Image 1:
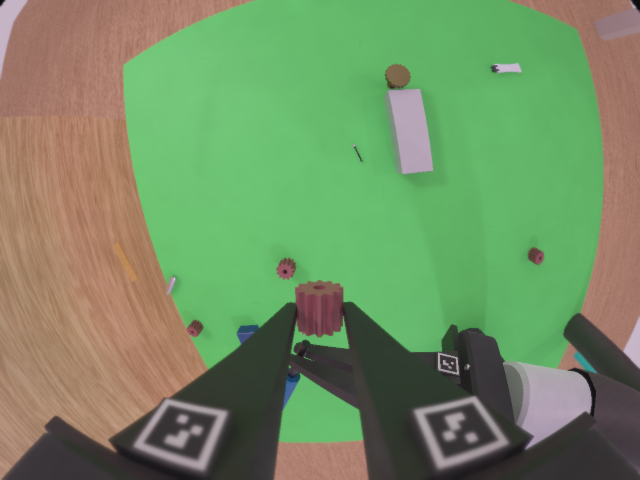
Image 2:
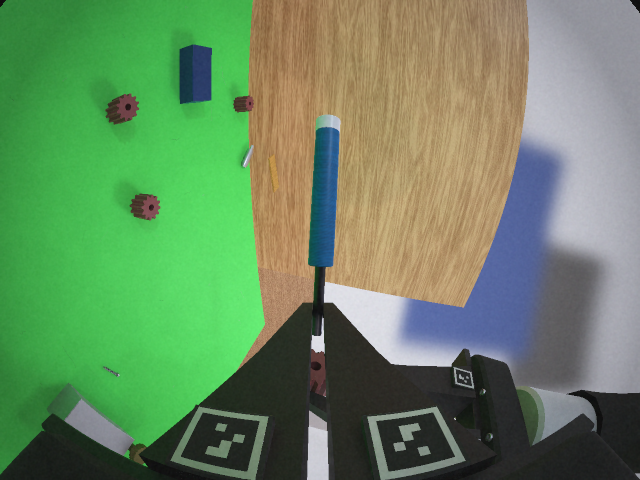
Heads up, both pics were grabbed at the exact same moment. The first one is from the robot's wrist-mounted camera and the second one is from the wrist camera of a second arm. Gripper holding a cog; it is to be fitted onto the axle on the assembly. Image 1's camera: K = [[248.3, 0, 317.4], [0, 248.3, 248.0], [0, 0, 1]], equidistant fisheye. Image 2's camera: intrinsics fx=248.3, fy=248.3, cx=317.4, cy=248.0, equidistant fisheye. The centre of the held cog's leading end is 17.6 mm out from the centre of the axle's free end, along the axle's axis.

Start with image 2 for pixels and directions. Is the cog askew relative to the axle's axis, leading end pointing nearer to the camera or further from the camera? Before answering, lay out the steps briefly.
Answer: Leading end at (315, 365)
10 mm back along its center line: (311, 376)
If it were straight, that would be at (314, 381)
The difference has a component of 3.4 px further from the camera
At about 0.91 px/mm, that's 3.4 / 0.91 = 3.7 mm
Its rear end leans asin(3.7 / 10) = 22° that way, so its leading end points nearer to the camera
=> nearer

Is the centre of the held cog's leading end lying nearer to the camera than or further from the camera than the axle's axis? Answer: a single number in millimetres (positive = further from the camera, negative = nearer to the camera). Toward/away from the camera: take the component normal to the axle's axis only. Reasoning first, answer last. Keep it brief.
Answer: Image 2: leading end at (315, 365), axle at (316, 334)
Image 1: leading end at (319, 326), axle at (306, 343)
Let g be the gap along the axis, d the offset away from image 2's camera, and s the offset to the right in image 2
s ≈ 0.5 mm
In image 2 it looks 17.4 mm out along the axis: 0.93 g - 0.37 d = 17.4
In image 1 it looks 2.9 mm across the axis (right is positive): -1.0 d - 0.04 s = 2.9
Solving: g = 17.5 mm, d = -2.9 mm
=> -2.9

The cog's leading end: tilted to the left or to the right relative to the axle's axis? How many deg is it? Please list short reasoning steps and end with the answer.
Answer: Leading end at (315, 365)
10 mm back along its center line: (311, 376)
If it were straight, that would be at (314, 381)
The difference has a component of 3.5 px to the left
At about 1.81 px/mm, that's 3.5 / 1.81 = 1.9 mm
Its rear end leans asin(1.9 / 10) = 11° that way, so its leading end points to the right
=> 11° right

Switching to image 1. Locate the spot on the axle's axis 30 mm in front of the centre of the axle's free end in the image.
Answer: (322, 306)

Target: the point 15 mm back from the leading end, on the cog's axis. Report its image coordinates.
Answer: (319, 300)

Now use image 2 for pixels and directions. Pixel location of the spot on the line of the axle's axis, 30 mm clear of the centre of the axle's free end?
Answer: (313, 381)

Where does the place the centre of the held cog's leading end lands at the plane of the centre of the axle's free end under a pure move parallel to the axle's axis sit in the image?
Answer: (317, 336)

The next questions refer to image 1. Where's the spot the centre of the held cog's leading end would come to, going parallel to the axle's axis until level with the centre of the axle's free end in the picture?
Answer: (310, 345)
